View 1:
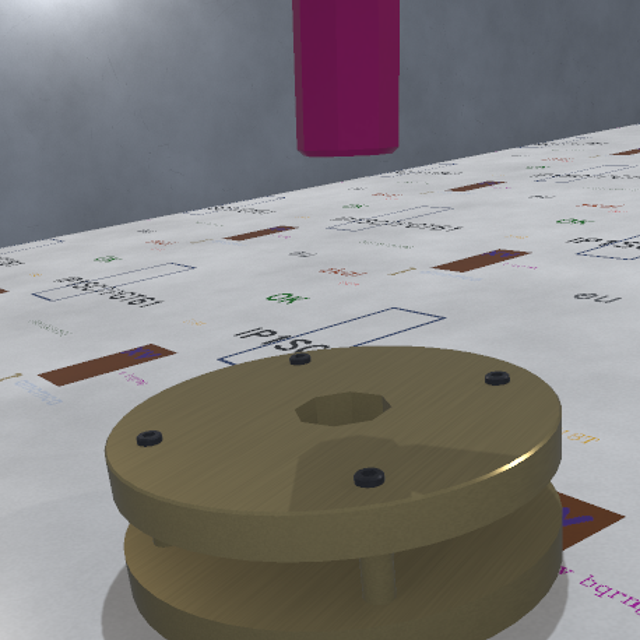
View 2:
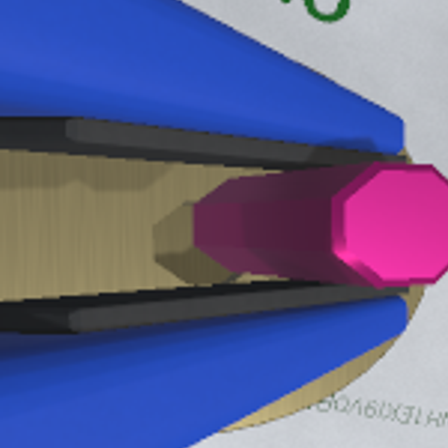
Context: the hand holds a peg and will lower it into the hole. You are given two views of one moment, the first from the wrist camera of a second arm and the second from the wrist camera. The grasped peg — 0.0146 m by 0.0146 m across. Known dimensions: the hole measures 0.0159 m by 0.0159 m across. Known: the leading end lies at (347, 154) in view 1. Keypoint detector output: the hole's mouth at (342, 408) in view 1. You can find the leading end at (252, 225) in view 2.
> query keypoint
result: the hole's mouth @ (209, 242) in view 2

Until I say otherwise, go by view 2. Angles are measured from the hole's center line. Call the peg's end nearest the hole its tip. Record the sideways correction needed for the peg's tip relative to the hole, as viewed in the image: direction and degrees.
Left, 2°

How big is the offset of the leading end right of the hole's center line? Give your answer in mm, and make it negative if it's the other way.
-5.6

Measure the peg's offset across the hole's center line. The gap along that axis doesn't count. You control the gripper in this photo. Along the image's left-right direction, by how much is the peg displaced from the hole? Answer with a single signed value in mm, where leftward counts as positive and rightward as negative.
+5.6 mm

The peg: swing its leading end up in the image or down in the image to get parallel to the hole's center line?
down

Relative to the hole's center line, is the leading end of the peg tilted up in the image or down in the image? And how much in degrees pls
up, 4 degrees

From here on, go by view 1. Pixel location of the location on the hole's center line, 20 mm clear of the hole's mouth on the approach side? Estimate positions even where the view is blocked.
(331, 295)

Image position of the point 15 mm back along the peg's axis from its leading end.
(345, 49)

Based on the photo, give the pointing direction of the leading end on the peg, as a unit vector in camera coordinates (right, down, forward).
[0.04, 0.95, 0.32]

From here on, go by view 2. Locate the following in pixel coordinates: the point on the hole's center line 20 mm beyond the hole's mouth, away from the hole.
(246, 236)

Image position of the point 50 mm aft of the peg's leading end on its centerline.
(380, 224)

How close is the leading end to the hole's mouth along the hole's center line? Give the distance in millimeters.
42.5 mm

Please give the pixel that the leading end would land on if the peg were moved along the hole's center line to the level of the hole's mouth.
(170, 241)

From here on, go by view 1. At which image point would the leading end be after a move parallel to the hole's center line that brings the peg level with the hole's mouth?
(369, 412)
